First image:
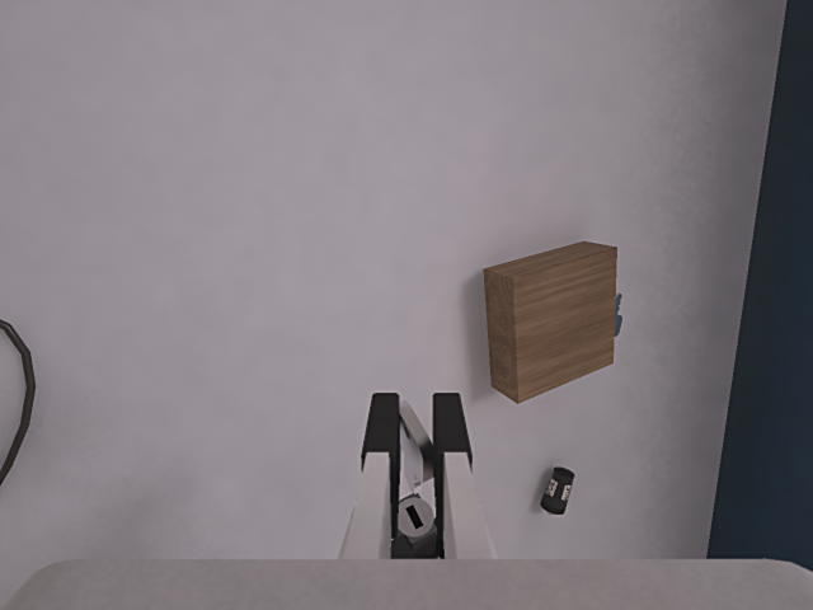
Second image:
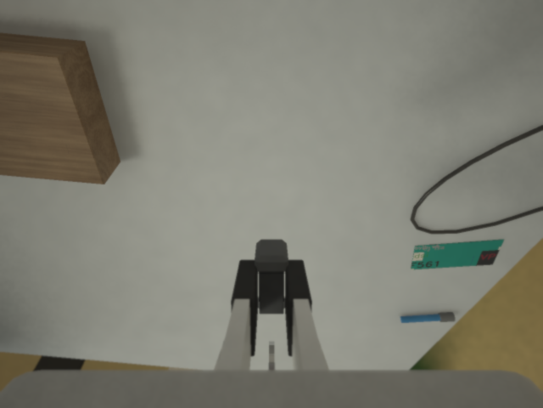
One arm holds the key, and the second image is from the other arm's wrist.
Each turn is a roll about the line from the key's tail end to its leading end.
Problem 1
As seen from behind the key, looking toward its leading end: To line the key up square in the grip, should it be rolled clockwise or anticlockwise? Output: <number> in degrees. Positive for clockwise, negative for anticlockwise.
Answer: 27

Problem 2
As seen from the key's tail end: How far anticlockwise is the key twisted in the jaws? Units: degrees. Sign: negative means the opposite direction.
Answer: 27

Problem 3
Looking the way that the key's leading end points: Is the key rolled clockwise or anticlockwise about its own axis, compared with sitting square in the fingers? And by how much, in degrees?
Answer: 27° anticlockwise
